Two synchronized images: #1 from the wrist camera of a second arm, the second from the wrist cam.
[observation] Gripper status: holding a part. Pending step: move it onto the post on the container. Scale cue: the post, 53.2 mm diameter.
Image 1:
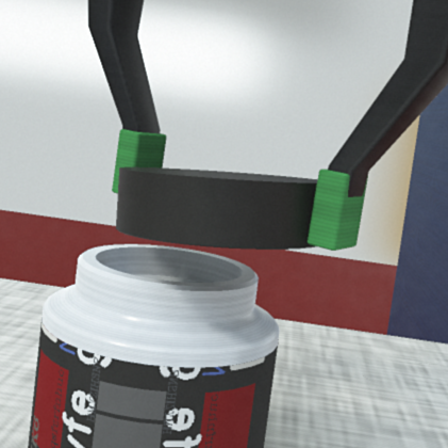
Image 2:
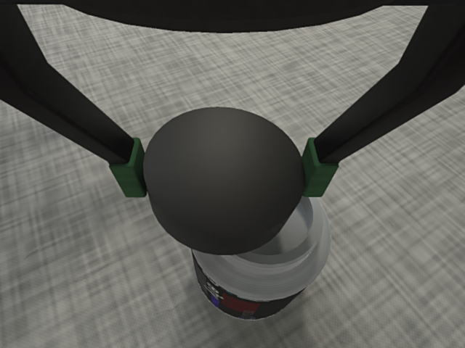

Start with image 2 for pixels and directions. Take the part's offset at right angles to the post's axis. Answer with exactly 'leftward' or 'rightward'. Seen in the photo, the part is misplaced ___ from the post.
leftward
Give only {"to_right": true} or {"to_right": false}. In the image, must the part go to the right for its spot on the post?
{"to_right": true}
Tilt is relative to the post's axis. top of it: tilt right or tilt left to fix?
left
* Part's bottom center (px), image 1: (221,233)
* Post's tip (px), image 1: (169,263)
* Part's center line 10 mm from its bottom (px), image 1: (224,197)
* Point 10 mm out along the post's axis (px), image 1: (173,230)
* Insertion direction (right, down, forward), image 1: [-0.13, 0.99, 0.09]
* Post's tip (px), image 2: (264,207)
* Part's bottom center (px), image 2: (222,185)
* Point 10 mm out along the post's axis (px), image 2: (267,195)
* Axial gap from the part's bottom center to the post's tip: 12.9 mm
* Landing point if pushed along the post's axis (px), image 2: (221,201)
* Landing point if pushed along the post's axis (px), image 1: (216,279)
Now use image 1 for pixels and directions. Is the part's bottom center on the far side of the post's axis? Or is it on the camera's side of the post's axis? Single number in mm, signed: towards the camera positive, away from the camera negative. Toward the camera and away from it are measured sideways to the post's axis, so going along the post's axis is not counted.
13.3
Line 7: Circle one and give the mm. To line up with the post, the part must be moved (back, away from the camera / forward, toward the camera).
Back, away from the camera, 13.3 mm
